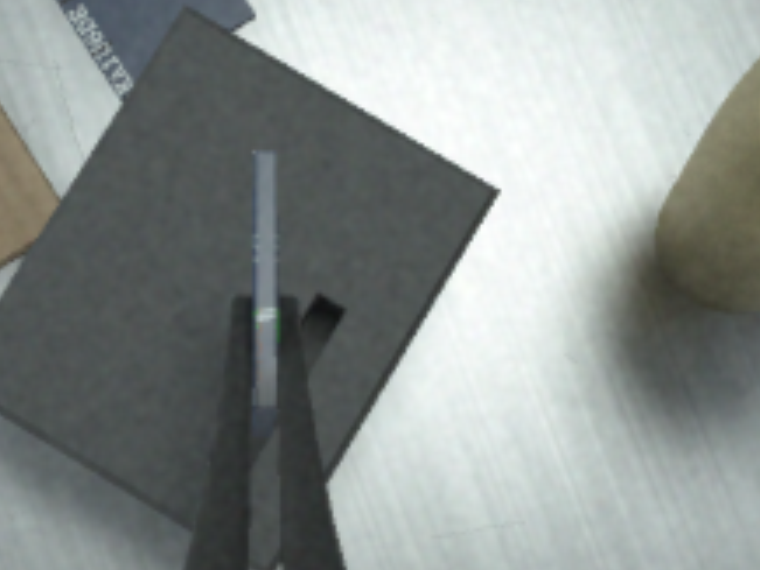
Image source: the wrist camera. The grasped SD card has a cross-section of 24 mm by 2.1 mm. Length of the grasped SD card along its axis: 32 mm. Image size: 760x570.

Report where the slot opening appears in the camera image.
(279, 389)

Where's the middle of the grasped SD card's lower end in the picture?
(261, 326)

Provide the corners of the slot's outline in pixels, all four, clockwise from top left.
(318, 293), (346, 310), (239, 486), (211, 469)

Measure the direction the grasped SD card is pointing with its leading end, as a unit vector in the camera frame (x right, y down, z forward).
[-0.02, 0.19, 0.98]

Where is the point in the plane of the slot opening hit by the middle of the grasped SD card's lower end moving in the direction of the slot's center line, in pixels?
(260, 354)

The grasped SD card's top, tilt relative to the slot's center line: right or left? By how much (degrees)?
Right, 1°

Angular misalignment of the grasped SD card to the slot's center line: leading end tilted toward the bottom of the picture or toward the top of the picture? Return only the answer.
Down

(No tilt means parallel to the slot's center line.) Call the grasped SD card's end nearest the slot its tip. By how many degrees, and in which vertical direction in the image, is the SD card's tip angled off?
2° down

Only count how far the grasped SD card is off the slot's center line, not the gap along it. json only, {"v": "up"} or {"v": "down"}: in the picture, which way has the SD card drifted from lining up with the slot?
{"v": "up"}

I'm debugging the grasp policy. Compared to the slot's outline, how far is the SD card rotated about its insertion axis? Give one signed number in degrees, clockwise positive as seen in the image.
-31°
